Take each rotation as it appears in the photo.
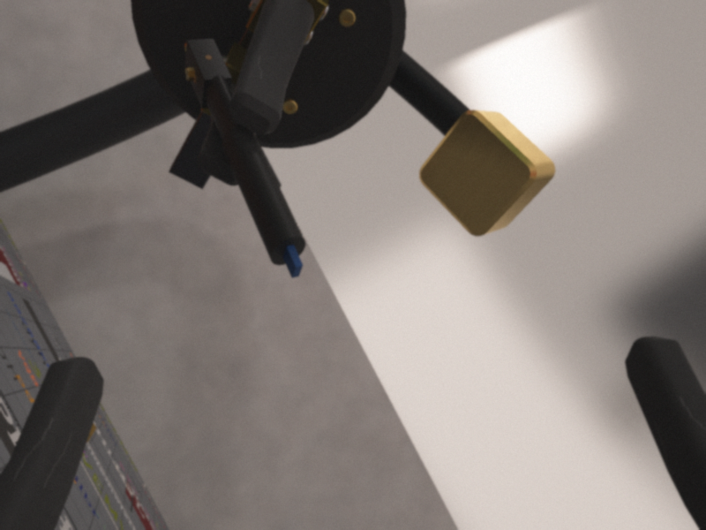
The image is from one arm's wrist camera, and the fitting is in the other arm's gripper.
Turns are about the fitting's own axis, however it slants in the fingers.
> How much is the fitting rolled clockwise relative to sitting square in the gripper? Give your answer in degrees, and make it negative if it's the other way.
-23
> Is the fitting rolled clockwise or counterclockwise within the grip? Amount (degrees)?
counterclockwise, 23 deg
